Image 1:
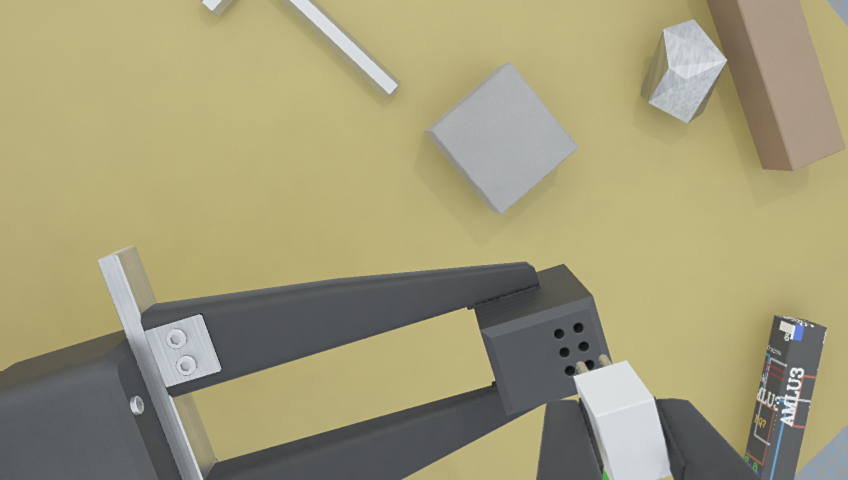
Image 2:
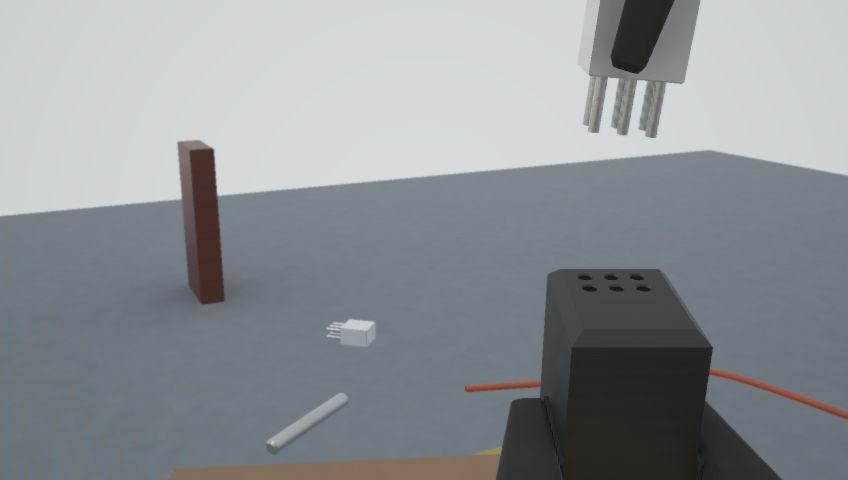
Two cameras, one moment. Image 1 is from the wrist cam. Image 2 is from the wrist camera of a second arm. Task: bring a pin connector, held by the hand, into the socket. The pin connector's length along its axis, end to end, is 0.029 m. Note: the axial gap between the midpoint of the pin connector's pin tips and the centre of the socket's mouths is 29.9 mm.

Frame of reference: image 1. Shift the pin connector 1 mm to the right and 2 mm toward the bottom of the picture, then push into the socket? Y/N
No. Swing the pin connector's tail end 4° toward the top of the picture, pivoting on its tip. Then make that move, and push it straight in.
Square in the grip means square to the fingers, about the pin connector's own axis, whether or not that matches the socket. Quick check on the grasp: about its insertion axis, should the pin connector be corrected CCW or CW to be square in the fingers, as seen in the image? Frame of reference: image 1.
CW
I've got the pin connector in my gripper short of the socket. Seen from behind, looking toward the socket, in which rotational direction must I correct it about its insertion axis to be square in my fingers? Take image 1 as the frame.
Clockwise
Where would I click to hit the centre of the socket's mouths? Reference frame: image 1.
[574, 349]
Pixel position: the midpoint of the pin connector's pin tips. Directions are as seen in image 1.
[597, 383]
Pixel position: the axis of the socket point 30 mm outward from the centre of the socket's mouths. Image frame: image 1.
[599, 390]
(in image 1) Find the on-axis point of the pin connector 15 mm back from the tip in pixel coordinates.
[615, 413]
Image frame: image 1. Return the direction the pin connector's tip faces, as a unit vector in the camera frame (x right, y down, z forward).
[-0.04, -0.24, 0.97]
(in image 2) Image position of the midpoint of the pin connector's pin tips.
[618, 130]
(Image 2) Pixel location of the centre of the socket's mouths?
[613, 282]
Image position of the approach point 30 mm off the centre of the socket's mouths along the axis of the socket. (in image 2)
[628, 129]
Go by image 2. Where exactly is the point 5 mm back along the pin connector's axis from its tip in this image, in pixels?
[623, 103]
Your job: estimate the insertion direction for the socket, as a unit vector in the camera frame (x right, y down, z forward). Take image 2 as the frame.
[0.00, 0.93, 0.37]
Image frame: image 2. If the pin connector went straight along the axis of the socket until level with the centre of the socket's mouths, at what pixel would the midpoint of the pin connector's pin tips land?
[605, 282]
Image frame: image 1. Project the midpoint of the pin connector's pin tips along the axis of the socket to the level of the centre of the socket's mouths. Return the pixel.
[572, 343]
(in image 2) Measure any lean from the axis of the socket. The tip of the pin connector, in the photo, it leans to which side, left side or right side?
left
